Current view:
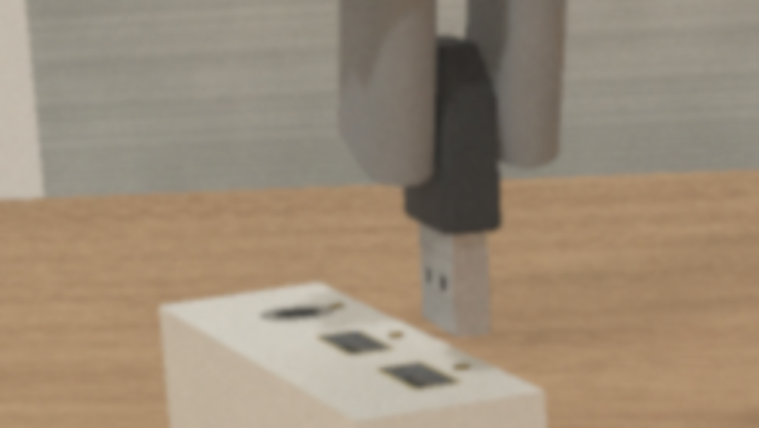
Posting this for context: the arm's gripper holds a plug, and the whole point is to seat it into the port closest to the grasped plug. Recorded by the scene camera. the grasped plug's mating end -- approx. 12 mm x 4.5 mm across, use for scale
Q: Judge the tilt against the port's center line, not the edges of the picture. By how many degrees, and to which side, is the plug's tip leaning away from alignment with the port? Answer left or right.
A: 1.9 degrees, left
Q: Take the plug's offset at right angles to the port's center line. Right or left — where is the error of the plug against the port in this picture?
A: Right
